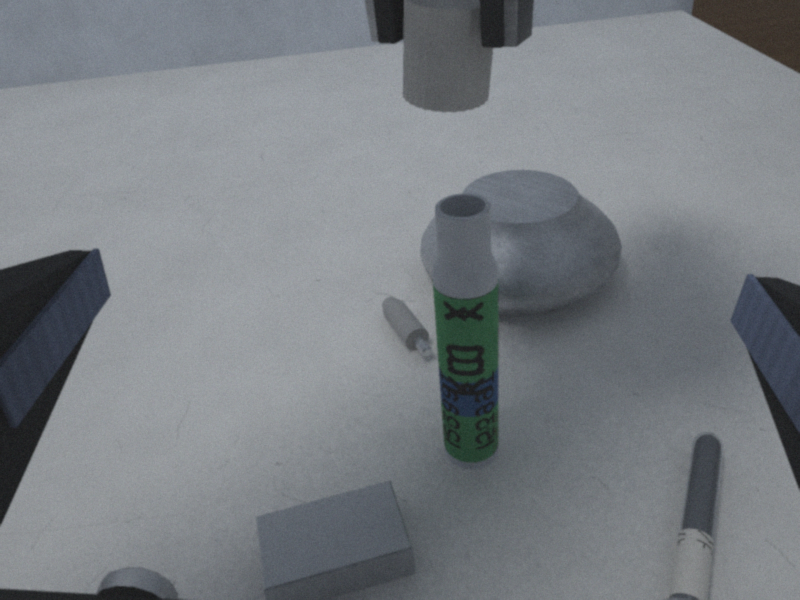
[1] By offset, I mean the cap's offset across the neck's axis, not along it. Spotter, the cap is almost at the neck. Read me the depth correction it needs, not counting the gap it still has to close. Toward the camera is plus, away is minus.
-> +1.2 mm
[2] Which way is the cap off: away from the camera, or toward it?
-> away
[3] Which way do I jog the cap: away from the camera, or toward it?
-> toward
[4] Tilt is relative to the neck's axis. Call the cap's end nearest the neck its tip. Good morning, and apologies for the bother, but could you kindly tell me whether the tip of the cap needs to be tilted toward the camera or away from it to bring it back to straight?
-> Toward
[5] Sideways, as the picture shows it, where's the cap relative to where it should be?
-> Too far left
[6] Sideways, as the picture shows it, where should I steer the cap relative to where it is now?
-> Further right
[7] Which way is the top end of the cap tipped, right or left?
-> It's tipped right.
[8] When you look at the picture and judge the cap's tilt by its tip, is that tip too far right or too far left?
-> The tip is too far left.
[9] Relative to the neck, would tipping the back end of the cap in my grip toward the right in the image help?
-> No
